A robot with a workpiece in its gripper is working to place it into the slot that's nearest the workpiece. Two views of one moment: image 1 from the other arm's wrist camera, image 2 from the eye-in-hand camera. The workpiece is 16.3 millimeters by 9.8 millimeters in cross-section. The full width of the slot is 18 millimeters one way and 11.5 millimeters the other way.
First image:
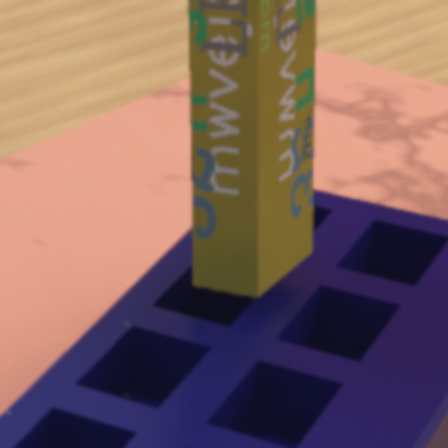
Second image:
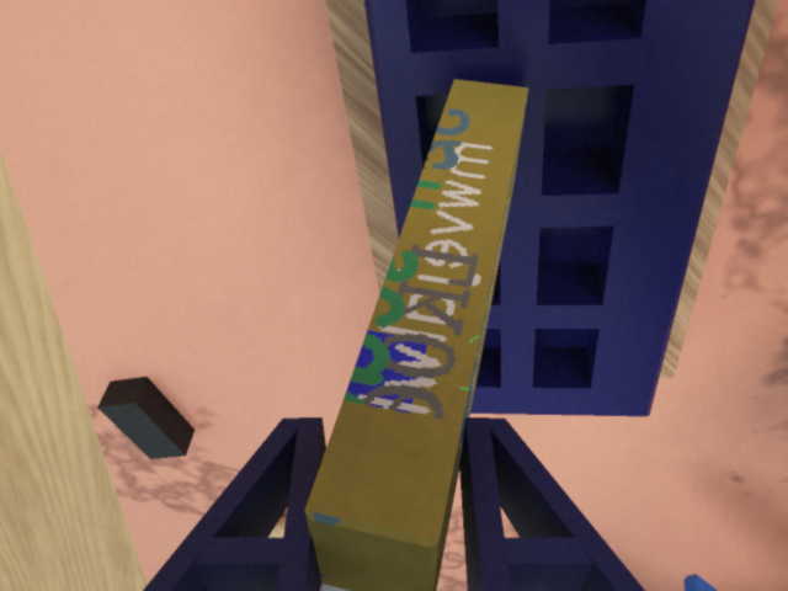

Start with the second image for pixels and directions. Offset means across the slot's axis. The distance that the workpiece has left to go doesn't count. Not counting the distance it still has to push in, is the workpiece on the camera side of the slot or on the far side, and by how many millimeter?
On the camera side, 4 mm.
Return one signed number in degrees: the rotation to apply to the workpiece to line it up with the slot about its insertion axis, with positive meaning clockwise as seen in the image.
-7
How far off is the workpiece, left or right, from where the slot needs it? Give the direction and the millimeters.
4 mm right
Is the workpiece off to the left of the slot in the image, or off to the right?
It's off to the right.
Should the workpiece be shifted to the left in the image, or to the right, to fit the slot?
It should be shifted to the left.
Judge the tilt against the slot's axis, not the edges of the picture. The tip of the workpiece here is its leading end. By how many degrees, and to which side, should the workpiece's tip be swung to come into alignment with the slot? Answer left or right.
8 degrees, left
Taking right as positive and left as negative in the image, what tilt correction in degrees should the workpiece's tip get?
-8°
